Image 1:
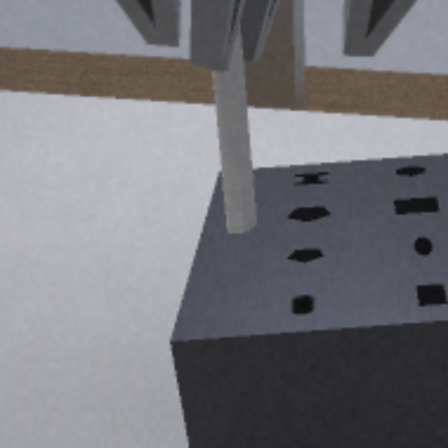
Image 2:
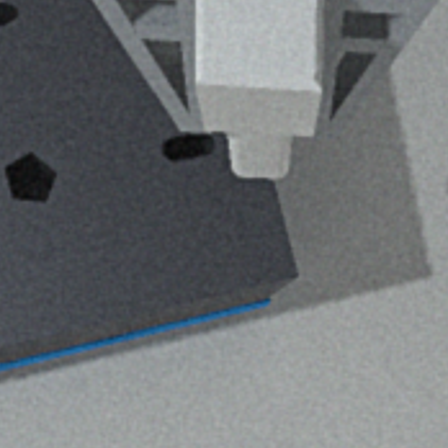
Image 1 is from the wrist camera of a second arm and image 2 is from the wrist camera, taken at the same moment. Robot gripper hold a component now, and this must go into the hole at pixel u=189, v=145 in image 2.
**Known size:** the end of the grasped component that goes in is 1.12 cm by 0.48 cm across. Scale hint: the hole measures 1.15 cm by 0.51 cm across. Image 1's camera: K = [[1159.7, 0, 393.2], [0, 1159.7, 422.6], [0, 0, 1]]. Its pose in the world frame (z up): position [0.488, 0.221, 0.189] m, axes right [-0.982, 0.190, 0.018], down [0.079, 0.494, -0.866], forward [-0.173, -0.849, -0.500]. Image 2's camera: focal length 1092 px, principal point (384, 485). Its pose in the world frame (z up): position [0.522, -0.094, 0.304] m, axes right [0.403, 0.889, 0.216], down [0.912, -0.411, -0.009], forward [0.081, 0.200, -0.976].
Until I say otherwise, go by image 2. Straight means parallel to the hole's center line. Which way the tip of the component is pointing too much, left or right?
It points too much to the right.
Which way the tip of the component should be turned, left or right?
It should be turned to the left.
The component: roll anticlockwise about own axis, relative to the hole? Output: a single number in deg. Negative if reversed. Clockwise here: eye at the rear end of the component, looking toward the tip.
-16
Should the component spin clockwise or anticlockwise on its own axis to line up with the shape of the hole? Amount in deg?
16° anticlockwise
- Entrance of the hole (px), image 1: (302, 304)
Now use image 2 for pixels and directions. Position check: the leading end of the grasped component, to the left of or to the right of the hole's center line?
Right
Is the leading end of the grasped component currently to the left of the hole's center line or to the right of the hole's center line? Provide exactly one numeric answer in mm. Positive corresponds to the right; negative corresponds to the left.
+12.1
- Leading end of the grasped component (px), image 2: (260, 165)
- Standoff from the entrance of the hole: 25.5 mm
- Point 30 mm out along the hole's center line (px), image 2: (199, 109)
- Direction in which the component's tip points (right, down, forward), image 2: [-0.11, -0.07, 0.99]
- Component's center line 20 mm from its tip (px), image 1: (234, 143)
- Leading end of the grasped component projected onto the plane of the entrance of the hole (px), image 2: (245, 190)
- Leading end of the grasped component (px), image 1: (242, 227)
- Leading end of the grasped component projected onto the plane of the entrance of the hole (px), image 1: (255, 323)
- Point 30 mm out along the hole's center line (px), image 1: (290, 193)
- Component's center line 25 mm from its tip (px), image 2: (260, 134)
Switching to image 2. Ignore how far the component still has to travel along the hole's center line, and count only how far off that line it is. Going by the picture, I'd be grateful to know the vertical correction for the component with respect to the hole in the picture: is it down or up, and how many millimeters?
Up, 8.9 mm
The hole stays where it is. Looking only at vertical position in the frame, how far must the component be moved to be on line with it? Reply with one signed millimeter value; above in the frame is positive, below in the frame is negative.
+8.9 mm
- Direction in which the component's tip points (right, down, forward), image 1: [0.04, 0.92, 0.39]
